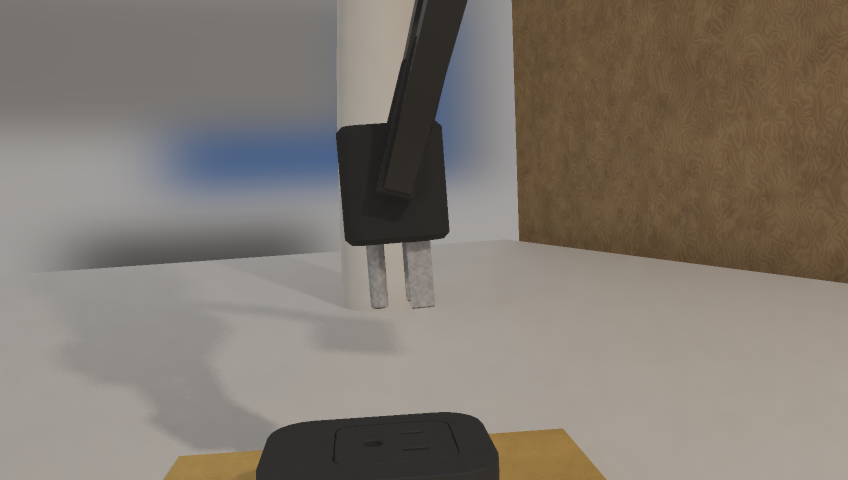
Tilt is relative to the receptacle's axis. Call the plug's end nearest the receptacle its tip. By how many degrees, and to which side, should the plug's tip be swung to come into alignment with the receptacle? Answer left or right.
2.1 degrees, left
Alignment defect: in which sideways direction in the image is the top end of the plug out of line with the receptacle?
Left
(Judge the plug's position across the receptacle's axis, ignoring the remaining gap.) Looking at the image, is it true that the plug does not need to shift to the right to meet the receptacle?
Yes
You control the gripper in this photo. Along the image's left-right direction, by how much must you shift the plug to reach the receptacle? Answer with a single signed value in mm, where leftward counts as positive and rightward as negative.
+3.6 mm
